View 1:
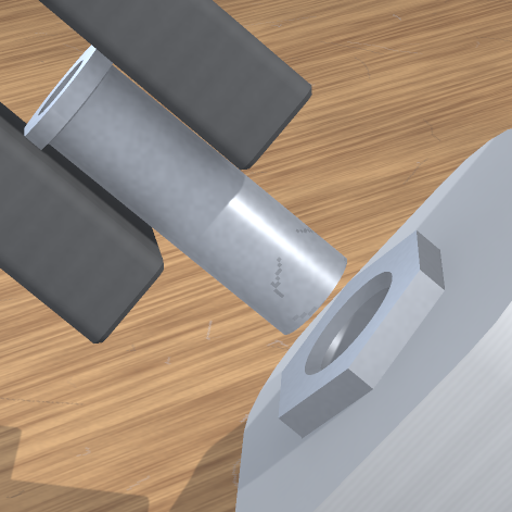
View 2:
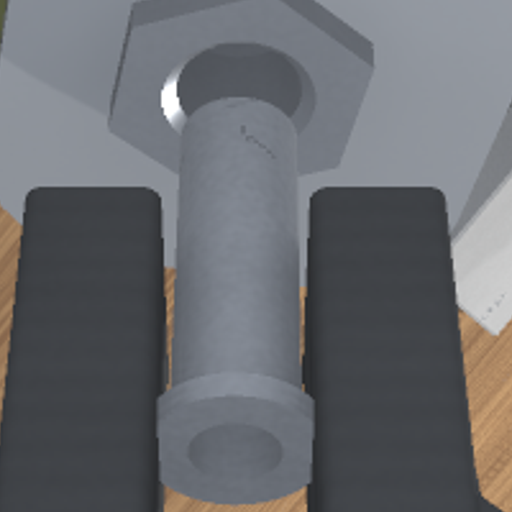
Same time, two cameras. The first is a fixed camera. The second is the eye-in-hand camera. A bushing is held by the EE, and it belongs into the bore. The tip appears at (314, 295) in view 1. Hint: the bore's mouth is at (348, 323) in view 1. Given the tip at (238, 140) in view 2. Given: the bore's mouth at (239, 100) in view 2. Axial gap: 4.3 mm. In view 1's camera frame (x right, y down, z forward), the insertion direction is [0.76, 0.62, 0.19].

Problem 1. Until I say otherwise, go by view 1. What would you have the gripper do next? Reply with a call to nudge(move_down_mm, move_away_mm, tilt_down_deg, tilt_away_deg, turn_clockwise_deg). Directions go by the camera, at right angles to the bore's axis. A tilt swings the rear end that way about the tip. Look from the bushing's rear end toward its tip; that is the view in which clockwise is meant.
nudge(0.0, 0.4, 0, 0, 0)
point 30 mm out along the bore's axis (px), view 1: (107, 123)
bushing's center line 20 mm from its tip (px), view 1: (153, 164)
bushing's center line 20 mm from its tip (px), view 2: (236, 328)
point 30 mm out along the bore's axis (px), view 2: (238, 385)
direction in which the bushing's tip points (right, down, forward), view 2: [0.01, -0.74, 0.67]
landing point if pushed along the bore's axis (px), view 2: (239, 103)
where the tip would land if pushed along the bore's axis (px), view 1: (348, 323)
